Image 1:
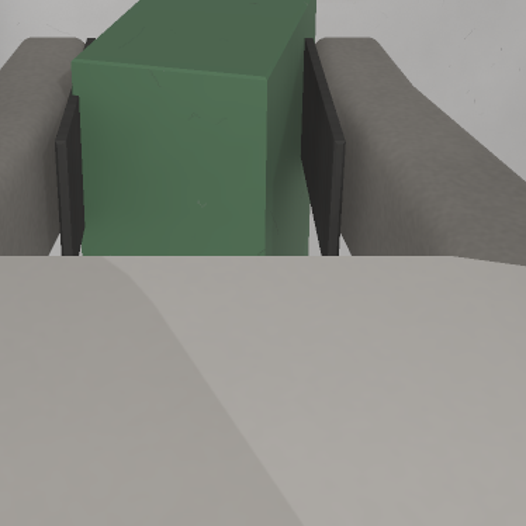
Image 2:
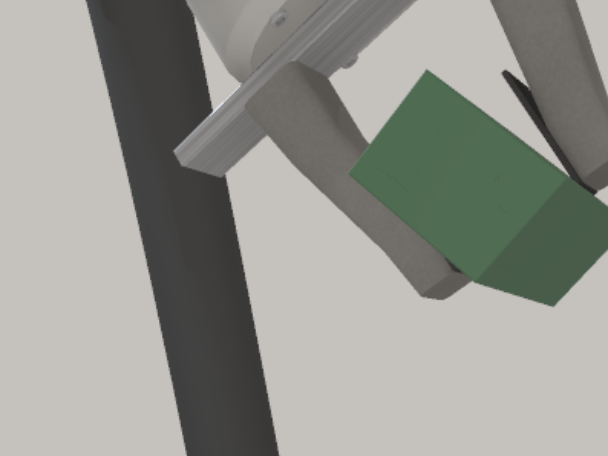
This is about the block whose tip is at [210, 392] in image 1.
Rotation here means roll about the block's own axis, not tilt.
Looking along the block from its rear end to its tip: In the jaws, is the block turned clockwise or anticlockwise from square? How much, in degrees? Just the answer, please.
15.5° clockwise
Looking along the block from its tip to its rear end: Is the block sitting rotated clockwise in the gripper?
No
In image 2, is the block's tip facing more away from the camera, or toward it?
Toward
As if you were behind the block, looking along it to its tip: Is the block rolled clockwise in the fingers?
Yes
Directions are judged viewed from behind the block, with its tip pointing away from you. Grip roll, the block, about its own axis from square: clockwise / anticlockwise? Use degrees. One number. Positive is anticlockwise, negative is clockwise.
-15.5
